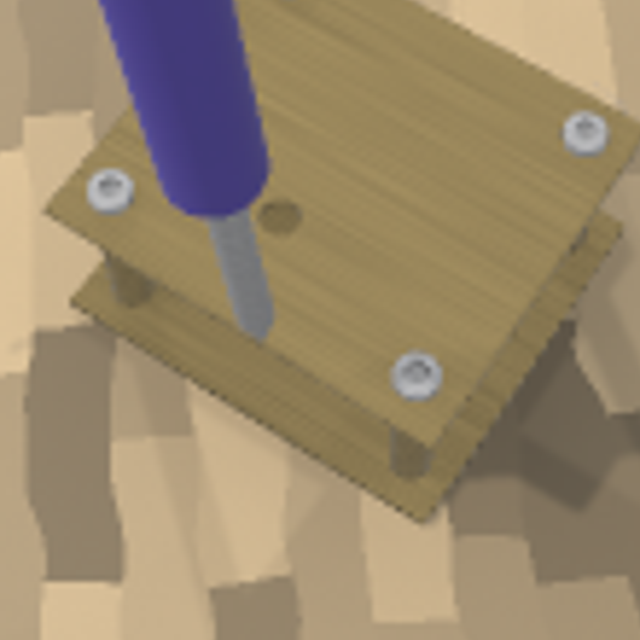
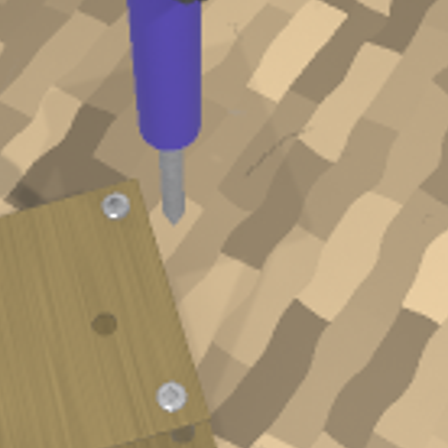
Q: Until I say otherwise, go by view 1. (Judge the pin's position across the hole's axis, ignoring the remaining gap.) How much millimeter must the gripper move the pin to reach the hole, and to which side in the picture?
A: 3.0 mm to the right

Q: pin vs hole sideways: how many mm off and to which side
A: 3.0 mm, left

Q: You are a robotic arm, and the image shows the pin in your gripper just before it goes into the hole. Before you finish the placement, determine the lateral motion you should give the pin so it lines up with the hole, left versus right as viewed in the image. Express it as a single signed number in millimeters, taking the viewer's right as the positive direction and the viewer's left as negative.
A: +3.0 mm

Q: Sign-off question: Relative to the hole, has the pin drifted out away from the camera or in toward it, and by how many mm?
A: In toward the camera, 19.7 mm

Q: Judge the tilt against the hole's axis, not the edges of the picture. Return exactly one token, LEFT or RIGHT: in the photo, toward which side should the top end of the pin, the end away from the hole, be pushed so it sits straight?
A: RIGHT

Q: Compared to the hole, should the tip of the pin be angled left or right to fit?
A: Left.
